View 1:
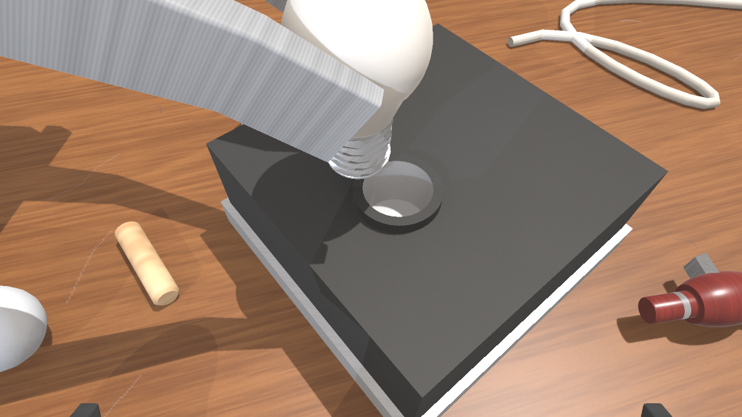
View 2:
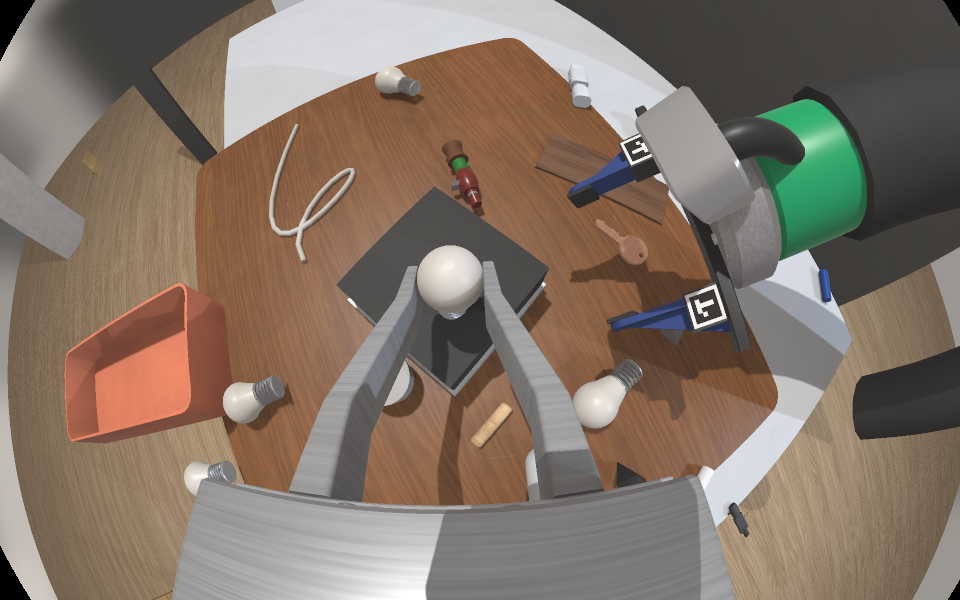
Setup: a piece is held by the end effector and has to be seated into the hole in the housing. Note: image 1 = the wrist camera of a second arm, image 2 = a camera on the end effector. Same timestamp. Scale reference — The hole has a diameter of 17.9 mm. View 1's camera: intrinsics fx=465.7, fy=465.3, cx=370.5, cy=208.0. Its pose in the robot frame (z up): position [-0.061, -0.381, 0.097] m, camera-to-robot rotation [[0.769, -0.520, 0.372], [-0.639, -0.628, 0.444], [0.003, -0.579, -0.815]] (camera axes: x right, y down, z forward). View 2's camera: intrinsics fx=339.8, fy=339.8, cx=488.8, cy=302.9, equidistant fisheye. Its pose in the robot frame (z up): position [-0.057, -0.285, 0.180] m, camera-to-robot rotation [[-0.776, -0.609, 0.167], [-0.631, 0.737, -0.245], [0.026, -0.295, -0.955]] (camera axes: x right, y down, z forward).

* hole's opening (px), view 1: (397, 187)
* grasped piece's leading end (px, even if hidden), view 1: (357, 154)
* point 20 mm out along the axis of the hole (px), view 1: (402, 131)
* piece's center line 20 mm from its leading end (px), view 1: (357, 98)
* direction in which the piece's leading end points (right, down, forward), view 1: [-0.02, 0.53, 0.85]
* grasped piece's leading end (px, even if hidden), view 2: (452, 304)
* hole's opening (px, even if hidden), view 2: (465, 285)
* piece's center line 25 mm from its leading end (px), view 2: (450, 287)
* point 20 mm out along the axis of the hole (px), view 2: (464, 271)
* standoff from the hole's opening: 2.3 mm
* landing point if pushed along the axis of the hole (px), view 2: (452, 306)
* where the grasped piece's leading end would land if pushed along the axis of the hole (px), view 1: (358, 160)
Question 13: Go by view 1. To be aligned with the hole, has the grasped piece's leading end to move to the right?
yes
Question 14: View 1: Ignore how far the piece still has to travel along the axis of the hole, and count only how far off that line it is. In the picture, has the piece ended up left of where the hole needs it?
Yes
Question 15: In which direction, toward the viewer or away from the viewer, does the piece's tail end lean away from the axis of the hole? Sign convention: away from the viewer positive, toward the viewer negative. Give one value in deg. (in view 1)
-4
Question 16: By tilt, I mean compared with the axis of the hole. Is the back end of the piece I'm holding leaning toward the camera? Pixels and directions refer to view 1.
Yes.
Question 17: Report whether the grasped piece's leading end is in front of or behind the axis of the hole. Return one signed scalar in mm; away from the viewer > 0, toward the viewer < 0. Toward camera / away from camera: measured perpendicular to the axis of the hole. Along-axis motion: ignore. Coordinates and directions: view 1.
8.8
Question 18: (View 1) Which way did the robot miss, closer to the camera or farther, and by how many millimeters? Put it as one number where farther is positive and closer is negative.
+8.8 mm
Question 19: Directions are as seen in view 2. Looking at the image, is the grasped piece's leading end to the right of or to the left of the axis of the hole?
left
